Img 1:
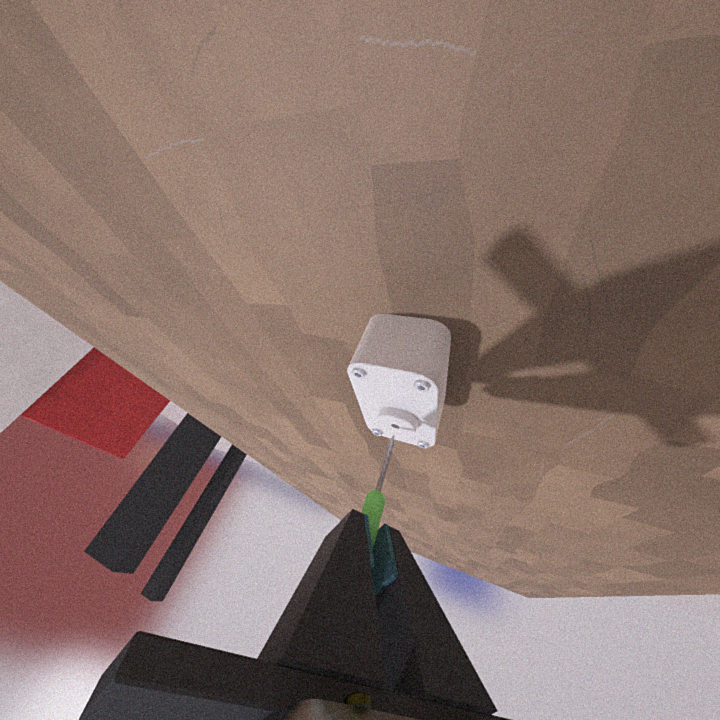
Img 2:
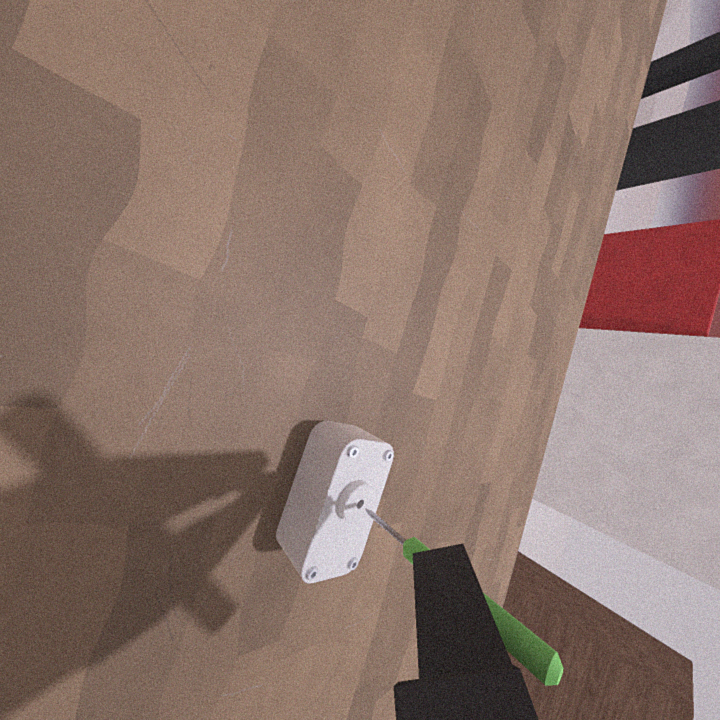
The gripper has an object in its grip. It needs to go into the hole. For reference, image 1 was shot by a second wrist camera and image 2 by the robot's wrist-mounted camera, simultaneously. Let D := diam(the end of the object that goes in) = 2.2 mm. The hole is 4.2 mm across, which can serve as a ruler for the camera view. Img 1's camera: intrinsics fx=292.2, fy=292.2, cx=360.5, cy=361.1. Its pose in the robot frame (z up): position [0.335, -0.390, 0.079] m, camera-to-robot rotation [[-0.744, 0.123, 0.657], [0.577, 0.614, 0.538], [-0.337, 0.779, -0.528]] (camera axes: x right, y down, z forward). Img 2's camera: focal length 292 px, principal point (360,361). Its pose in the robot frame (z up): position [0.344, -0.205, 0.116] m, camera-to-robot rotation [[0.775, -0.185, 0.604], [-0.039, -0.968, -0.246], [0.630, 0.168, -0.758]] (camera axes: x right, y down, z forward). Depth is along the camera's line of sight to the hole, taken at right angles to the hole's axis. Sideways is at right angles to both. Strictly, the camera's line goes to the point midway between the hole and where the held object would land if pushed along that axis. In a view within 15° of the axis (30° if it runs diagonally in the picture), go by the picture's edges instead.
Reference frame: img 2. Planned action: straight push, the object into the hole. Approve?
Yes. It's lined up and straight, so push it straight in.
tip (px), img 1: (394,434)
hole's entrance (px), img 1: (395,426)
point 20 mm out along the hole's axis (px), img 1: (381,472)
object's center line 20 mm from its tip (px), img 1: (380,482)
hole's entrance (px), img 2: (360,504)
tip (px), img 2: (365,508)
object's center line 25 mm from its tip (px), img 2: (409,546)
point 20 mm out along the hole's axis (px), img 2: (393,532)
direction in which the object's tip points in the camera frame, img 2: [-0.62, -0.16, 0.77]
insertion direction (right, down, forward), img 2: [-0.63, -0.17, 0.76]
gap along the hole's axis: 3.6 mm
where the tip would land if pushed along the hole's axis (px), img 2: (359,503)
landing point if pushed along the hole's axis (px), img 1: (396,426)
